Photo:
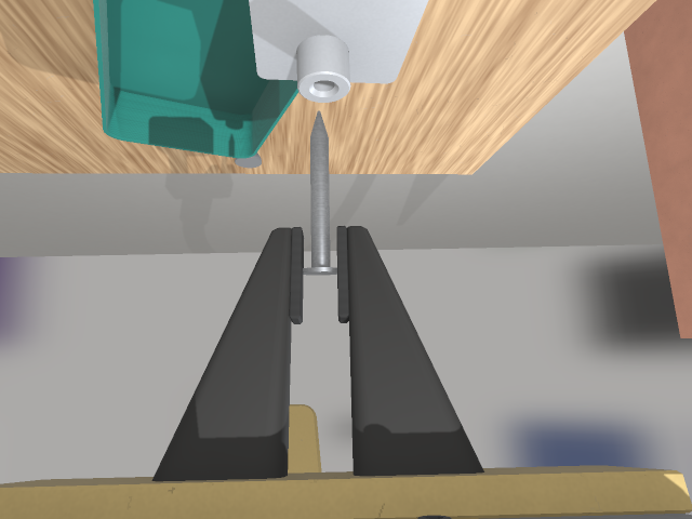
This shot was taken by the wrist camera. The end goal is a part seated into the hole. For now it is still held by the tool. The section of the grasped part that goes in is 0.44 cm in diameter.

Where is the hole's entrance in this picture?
(324, 89)
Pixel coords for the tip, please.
(318, 111)
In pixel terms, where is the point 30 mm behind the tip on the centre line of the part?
(320, 232)
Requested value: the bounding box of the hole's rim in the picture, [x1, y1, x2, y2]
[313, 82, 334, 95]
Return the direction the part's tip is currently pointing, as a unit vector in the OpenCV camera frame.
[-0.02, -0.99, 0.12]
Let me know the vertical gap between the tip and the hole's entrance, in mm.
7 mm
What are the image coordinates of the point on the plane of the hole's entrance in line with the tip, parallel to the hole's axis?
(318, 85)
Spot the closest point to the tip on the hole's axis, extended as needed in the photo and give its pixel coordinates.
(325, 114)
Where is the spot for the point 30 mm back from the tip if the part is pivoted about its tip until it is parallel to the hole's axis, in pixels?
(323, 230)
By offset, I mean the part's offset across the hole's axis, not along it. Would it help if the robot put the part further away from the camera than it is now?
Yes
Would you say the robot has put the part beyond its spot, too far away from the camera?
No
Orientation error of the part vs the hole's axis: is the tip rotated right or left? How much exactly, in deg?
right, 1 degree
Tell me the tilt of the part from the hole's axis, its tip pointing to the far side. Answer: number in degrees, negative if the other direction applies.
-4
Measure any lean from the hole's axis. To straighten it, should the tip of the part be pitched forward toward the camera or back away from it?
The tip should be pitched back away from the camera.
